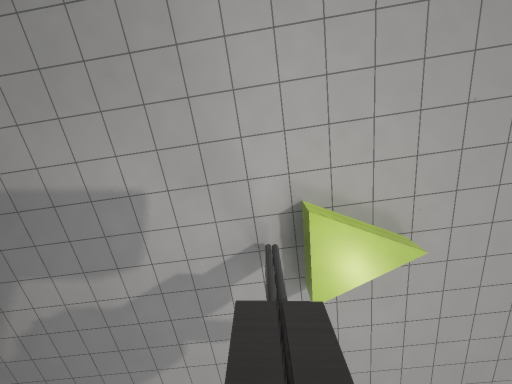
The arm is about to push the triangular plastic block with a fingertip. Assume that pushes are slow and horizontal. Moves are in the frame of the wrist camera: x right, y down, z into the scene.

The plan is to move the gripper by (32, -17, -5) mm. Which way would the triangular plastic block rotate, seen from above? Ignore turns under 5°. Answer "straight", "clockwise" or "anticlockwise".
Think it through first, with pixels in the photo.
The push goes from (271, 256) to (337, 224).
In the photo, it goes mostly right.
The center of mass is at (343, 250).
The push's line passes above the center of mass.
Pushing right, above the center of mass, turns it clockwise.
Answer: clockwise

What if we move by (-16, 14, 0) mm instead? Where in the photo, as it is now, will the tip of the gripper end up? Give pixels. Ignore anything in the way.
(240, 282)

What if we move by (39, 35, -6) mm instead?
(352, 330)

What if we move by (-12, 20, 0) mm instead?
(247, 294)

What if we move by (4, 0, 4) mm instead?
(278, 253)
